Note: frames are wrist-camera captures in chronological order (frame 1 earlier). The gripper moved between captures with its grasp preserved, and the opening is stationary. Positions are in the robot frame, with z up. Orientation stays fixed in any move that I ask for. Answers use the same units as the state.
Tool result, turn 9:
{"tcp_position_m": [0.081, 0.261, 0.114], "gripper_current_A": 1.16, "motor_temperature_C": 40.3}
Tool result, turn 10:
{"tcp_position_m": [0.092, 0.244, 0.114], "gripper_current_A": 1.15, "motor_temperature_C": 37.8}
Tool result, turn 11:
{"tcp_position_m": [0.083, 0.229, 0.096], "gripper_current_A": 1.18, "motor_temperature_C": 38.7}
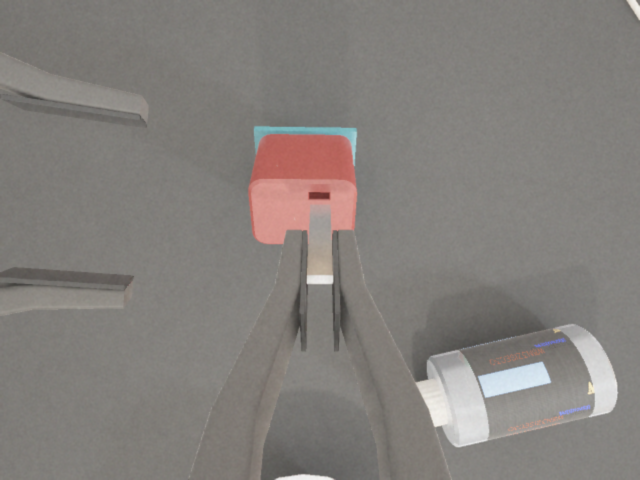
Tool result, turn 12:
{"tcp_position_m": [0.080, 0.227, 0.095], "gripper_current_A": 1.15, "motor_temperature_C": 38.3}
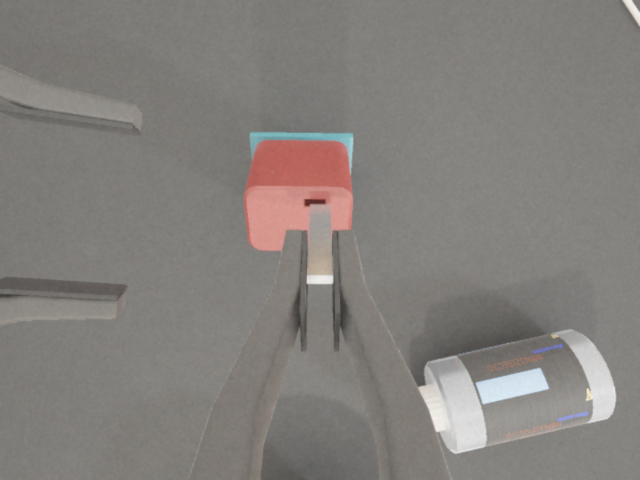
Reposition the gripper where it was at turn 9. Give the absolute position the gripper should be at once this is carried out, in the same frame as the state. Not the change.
[0.081, 0.261, 0.114]
